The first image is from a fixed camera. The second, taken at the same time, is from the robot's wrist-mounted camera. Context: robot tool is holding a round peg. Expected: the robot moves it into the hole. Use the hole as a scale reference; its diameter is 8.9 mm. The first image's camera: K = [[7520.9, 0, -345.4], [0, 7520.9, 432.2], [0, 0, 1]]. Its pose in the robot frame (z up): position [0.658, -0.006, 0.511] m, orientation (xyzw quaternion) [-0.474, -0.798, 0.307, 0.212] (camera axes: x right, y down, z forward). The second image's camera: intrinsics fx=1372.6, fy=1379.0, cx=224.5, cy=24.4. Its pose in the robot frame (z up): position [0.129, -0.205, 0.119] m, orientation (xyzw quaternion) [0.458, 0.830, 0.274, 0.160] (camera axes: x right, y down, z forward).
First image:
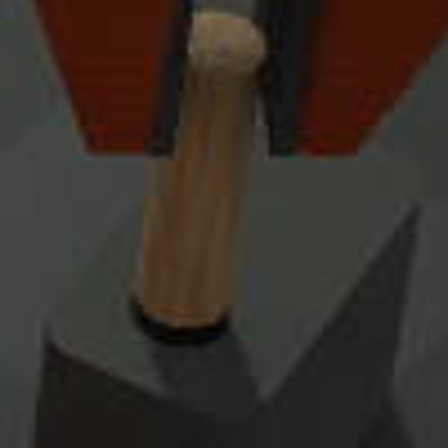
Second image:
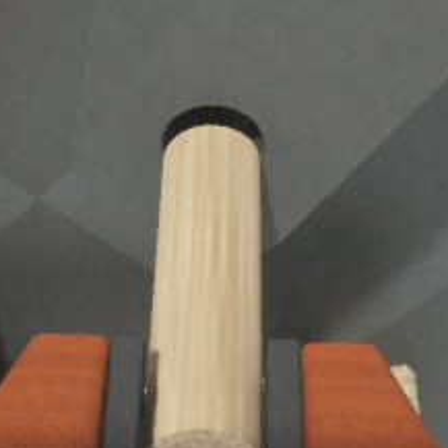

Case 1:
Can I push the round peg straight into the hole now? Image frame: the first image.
Yes. It's lined up and straight, so guide it straight in.

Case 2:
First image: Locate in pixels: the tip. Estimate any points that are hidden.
(183, 294)

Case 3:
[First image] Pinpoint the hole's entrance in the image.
(181, 311)

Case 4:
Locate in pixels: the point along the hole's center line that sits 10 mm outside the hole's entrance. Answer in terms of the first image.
(192, 232)

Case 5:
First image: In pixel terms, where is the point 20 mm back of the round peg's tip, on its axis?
(205, 135)

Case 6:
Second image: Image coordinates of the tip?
(211, 162)

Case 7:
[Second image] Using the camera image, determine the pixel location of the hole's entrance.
(212, 146)

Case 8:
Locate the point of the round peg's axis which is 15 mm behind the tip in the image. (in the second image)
(207, 292)

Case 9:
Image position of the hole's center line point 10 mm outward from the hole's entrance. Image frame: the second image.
(210, 227)

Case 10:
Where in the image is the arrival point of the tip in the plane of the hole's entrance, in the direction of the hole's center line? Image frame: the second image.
(212, 146)

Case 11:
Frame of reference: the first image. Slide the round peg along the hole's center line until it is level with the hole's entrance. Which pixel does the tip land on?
(180, 311)

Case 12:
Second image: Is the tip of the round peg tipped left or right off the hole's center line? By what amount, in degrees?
0 degrees
